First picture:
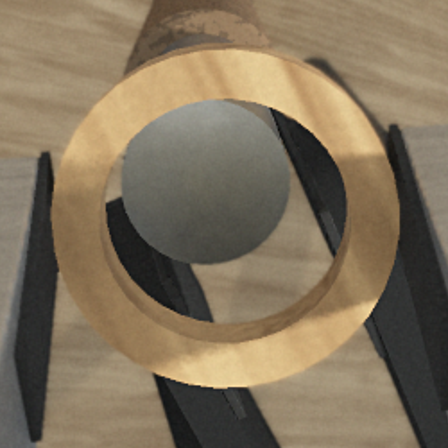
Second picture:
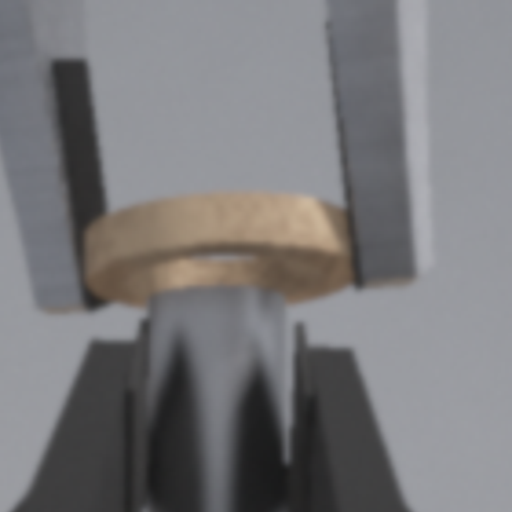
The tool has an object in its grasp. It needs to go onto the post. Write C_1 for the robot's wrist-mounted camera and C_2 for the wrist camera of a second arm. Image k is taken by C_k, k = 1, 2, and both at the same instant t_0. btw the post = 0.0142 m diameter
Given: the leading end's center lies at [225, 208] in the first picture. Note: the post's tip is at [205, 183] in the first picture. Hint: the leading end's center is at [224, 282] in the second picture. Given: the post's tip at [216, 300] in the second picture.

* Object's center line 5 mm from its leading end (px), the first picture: [224, 223]
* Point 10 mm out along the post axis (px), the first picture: [206, 211]
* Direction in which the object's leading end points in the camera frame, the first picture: [0.03, -0.23, 0.97]
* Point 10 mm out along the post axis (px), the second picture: [216, 206]
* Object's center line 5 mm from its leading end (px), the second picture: [222, 234]
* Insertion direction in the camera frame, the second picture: [0.00, 0.99, -0.15]
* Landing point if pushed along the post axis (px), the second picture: [224, 295]
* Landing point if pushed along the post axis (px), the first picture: [225, 205]
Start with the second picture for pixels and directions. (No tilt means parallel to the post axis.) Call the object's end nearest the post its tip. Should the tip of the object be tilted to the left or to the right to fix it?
The tip should be tilted to the left.
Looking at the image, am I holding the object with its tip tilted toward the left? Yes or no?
No
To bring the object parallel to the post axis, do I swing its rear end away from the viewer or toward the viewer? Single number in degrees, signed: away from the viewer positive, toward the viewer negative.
-1
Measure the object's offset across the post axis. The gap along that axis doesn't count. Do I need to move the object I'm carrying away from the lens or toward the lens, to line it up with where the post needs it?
I need to move it away from the lens.
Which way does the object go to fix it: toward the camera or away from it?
Away from the camera, 2.4 mm.
